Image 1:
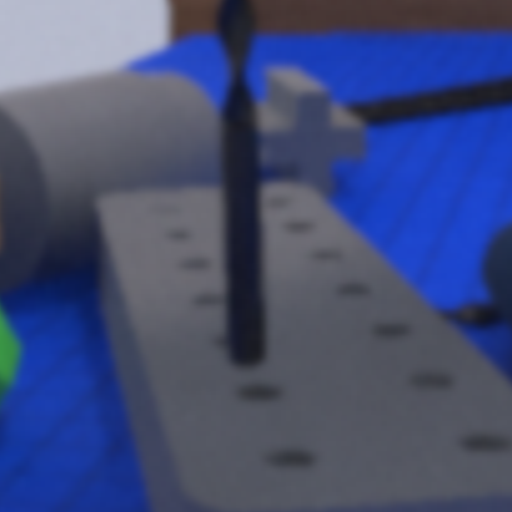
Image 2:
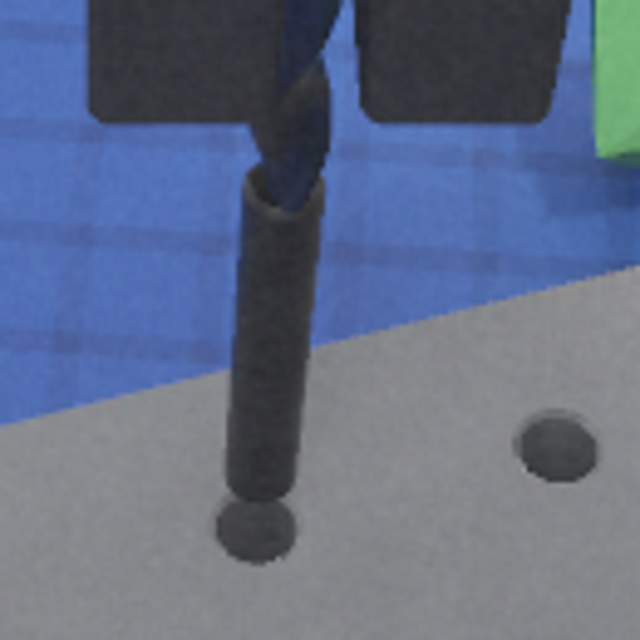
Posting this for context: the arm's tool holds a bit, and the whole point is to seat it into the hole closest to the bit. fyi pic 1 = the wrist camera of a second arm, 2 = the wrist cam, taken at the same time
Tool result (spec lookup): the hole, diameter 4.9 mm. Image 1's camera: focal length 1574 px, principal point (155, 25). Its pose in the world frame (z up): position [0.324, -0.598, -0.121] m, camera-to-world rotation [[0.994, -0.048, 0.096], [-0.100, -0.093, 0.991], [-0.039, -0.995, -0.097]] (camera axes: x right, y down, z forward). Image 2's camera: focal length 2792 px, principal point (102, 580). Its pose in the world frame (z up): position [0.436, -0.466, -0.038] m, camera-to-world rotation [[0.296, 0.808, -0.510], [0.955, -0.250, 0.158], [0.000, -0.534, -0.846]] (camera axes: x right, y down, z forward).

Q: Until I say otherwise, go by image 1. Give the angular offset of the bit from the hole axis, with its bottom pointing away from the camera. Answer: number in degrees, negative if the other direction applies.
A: 0.0
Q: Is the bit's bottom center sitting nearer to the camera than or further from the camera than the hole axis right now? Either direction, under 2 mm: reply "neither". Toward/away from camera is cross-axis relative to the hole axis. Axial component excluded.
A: neither
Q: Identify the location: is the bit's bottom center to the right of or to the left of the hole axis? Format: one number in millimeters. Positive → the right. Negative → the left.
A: -1
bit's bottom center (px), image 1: (247, 362)
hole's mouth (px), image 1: (259, 392)
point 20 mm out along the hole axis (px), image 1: (253, 213)
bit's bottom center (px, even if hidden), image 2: (259, 477)
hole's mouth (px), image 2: (256, 525)
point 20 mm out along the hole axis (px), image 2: (273, 322)
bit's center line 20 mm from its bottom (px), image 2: (277, 266)
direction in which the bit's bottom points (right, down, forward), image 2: [0.00, 0.53, 0.85]
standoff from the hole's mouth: 3 mm
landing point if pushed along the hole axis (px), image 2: (257, 508)
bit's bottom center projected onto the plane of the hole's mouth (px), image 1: (248, 391)
